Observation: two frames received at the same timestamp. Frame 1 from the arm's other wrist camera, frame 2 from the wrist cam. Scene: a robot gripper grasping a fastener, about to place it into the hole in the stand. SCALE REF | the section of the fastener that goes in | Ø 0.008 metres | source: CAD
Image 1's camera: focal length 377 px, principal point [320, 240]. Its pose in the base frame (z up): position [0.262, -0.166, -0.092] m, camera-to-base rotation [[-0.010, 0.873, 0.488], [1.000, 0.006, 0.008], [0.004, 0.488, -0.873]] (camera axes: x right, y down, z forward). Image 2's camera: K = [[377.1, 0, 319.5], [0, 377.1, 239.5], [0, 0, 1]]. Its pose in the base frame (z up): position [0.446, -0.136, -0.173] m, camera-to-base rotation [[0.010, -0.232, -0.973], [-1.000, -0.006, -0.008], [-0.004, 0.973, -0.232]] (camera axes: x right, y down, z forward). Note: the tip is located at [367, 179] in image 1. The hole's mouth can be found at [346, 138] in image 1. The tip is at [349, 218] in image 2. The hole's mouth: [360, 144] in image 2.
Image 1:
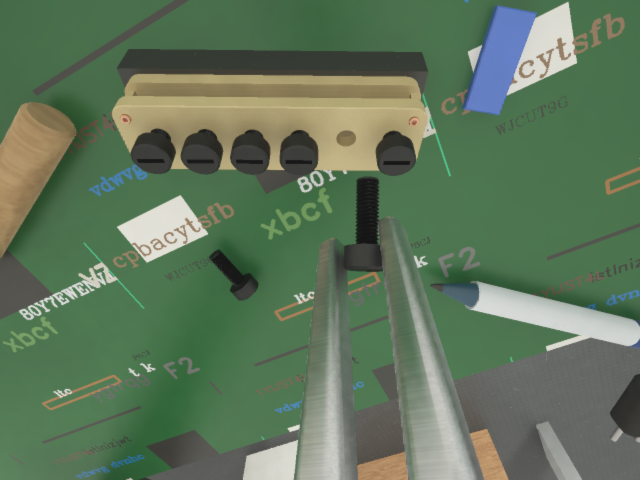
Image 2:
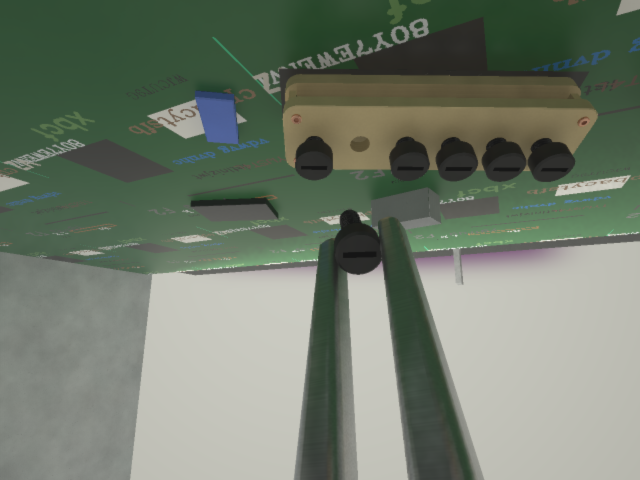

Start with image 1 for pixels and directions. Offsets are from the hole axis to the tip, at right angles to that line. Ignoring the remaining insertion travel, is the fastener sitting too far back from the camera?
No.
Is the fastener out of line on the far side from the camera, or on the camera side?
On the camera side, 7.9 mm.
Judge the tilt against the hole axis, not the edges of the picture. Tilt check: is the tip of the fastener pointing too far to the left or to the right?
right
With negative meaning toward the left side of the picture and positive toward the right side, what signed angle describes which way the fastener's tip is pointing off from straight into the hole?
+6°
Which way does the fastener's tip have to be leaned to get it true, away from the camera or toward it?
Away
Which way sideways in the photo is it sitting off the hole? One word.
right
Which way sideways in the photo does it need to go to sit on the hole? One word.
left
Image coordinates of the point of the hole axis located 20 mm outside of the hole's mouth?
[348, 171]
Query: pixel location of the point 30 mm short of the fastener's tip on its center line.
[366, 267]
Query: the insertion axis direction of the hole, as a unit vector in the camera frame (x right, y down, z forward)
[0.00, -0.80, 0.60]
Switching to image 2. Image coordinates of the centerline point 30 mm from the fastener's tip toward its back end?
[359, 253]
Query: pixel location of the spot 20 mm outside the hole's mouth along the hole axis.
[363, 177]
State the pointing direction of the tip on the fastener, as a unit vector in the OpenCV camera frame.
[-0.03, -0.41, 0.91]
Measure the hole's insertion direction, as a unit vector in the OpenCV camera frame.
[0.00, -0.80, 0.60]
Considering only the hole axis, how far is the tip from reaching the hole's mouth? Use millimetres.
33.5 mm
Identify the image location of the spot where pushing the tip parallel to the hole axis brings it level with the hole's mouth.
[345, 160]
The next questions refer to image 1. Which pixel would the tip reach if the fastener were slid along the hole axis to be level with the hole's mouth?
[361, 120]
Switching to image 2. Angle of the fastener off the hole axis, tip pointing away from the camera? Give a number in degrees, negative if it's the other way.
28
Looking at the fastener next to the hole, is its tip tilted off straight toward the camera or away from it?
Its tip is tilted off away from the camera.
